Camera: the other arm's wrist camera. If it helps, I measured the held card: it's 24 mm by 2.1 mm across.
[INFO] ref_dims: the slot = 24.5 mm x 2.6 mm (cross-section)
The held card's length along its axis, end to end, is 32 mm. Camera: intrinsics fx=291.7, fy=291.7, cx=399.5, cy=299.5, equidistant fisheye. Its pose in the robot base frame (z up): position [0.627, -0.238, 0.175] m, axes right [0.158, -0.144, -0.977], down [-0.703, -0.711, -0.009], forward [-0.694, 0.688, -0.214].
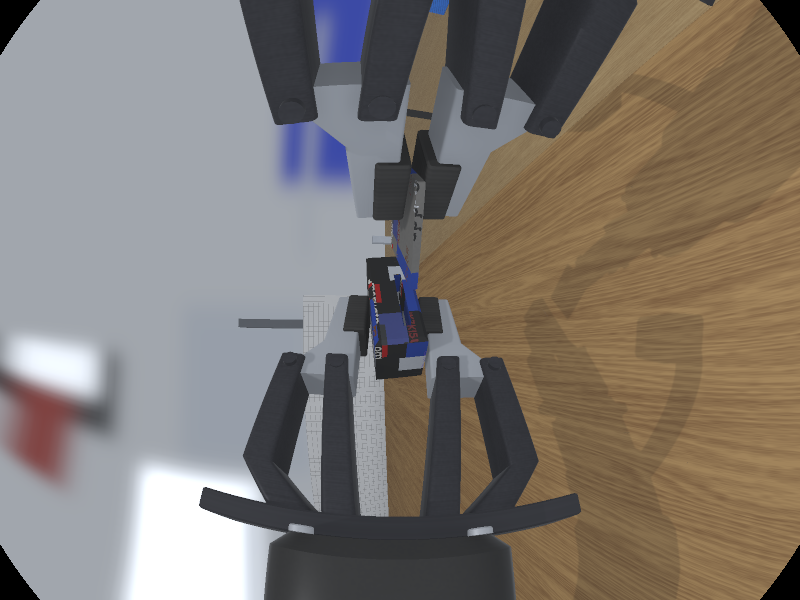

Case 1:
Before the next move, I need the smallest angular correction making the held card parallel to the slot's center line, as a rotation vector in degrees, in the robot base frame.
[0, 1, -3]

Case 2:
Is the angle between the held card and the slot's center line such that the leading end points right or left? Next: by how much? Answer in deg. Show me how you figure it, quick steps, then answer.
Leading end at (402, 265)
20 mm back along its center line: (405, 207)
If it were straight, that would be at (406, 208)
The difference has a component of 1.8 px left
At about 3.66 px/mm, that's 1.8 / 3.66 = 0.5 mm
Its back end leans asin(0.5 / 20) = 1° that way, so its leading end points right
Final answer: right, 1°

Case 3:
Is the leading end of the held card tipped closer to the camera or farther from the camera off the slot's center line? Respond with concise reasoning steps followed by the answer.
If it were straight, the held card would be seen about 51° from end-on
It's seen about 54° from end-on
Its back end leans 54 - 51 = 3° farther from the camera, so its leading end points closer to the camera
Final answer: closer

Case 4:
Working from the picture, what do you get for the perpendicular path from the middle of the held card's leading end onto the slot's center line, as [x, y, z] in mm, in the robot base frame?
[0.0, -1.9, -0.1]

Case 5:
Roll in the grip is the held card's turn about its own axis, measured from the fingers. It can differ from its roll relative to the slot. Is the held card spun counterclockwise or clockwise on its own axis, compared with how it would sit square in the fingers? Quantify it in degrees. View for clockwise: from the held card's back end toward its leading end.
counterclockwise, 6°

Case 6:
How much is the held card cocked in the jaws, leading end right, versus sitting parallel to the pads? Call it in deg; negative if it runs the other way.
1

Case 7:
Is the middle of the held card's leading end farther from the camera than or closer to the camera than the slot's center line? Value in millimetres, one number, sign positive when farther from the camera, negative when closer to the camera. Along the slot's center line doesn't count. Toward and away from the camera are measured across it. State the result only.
1.8

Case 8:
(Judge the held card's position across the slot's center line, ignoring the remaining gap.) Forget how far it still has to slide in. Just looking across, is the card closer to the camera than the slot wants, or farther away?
farther away

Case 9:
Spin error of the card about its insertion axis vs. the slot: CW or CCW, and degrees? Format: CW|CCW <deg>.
CCW 6

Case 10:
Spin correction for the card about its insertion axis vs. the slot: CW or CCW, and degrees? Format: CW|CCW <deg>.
CW 6

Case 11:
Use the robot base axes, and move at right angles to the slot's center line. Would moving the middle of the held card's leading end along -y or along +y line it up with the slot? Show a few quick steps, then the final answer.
Move right ≈ 0.5 mm, along [0.11, -0.20, -0.97]
Move farther from the camera ≈ -1.8 mm, along [0.02, 0.98, -0.20]
y: 0.5 × -0.2 + -1.8 × 0.98 = -1.9 mm
Final answer: -y

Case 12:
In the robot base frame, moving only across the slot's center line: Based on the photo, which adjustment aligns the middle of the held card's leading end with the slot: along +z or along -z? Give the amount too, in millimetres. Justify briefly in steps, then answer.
Move right ≈ 0.5 mm, along [0.11, -0.20, -0.97]
Move farther from the camera ≈ -1.8 mm, along [0.02, 0.98, -0.20]
z: 0.5 × -0.97 + -1.8 × -0.2 = -0.1 mm
Final answer: -z, 0.1 mm

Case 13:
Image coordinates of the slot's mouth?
(401, 297)

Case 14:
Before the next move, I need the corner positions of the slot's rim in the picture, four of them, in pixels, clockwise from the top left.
(393, 274), (400, 273), (411, 325), (403, 325)

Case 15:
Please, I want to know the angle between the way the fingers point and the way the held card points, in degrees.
23°

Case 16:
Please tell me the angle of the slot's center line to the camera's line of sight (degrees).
45°

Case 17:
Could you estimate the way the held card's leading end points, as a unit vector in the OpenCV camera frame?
[-0.03, 0.73, 0.68]

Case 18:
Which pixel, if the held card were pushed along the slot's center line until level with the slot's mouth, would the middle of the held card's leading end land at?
(400, 293)
